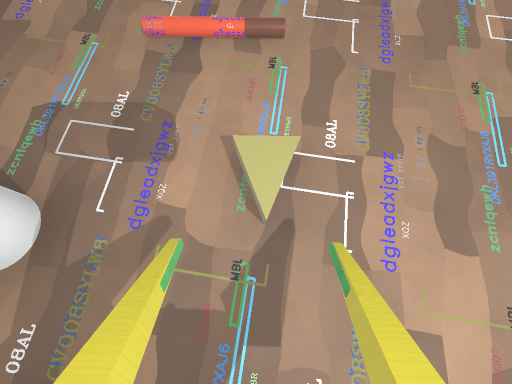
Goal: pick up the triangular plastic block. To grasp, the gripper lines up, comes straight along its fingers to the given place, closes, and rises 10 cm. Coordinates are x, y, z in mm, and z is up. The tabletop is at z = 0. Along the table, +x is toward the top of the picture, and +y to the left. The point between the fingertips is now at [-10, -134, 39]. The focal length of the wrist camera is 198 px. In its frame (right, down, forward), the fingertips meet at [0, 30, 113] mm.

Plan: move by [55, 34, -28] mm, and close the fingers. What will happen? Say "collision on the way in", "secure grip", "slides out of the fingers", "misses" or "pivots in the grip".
collision on the way in

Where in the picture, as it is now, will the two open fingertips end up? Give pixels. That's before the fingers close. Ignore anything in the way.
[159, 169] and [266, 172]

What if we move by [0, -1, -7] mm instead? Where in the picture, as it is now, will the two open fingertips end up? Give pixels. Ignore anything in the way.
[188, 242] and [326, 245]

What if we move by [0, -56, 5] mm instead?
[281, 241] and [435, 245]

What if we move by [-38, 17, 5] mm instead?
[136, 321] and [306, 326]
